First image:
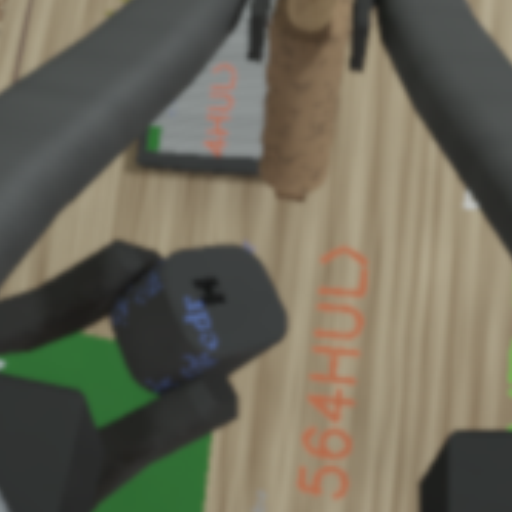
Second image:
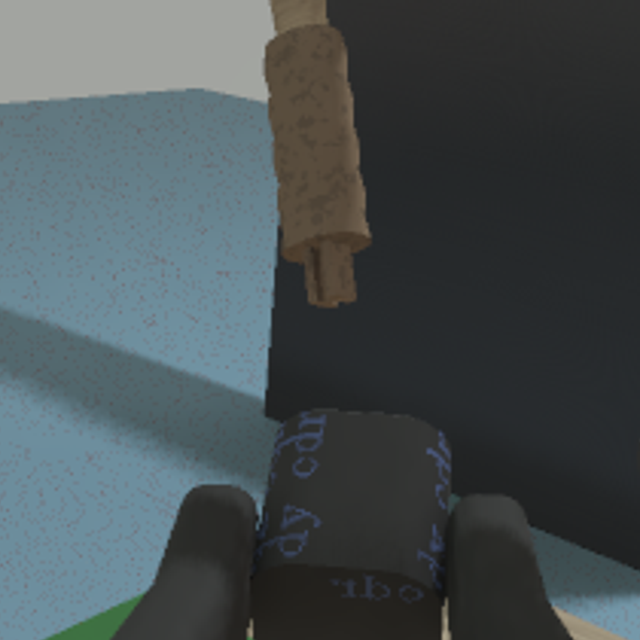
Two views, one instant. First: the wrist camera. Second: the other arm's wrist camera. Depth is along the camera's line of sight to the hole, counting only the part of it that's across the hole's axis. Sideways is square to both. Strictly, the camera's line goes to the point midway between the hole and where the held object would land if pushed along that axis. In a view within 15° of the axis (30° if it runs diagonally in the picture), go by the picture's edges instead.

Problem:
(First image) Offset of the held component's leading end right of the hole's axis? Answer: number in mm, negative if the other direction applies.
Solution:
-3.2
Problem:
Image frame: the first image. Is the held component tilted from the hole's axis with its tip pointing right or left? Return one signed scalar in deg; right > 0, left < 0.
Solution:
22
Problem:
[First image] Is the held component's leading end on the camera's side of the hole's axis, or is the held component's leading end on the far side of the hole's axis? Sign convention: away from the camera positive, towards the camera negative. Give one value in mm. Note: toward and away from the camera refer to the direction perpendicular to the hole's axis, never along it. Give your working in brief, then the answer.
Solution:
The first image: tip at (292, 189), hole at (209, 291)
The second image: tip at (332, 301), hole at (350, 450)
Let g be the gap along the axis, d the offset away from the first image's camera, and s the offset to the right in the first image
s ≈ -3.2 mm
In the first image it looks 16.3 mm out along the axis: 0.65 g + 0.76 d + 0.01 s = 16.3
In the second image it looks 15.5 mm out along the axis: 0.79 g - 0.58 d - 0.19 s = 15.5
Solving: g = 21.3 mm, d = 3.3 mm
Answer: 3.3
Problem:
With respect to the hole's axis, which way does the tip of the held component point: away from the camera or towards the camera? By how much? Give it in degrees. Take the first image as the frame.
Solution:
21° away
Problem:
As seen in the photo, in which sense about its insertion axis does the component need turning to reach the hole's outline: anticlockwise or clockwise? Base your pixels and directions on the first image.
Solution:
anticlockwise
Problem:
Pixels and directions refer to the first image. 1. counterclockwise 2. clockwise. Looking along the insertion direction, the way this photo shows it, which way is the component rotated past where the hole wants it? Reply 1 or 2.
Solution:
2
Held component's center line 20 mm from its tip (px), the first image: (303, 87)
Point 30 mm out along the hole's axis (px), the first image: (337, 183)
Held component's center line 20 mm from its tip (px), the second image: (313, 136)
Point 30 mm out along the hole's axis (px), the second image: (378, 237)
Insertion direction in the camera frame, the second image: [-0.11, 0.64, -0.76]
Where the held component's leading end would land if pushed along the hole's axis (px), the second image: (307, 458)
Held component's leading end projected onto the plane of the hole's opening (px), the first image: (207, 262)
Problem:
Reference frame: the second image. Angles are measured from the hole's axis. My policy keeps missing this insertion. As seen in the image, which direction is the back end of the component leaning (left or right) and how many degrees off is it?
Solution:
Left, 15 degrees
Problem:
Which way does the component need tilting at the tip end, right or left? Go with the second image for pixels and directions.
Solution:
Left
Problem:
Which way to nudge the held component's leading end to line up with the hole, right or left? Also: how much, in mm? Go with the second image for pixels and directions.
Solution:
4.1 mm right
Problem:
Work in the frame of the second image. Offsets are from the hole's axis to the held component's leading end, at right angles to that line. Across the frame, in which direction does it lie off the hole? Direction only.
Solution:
left
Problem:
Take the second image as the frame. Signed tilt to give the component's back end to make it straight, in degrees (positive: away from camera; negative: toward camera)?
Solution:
+26°
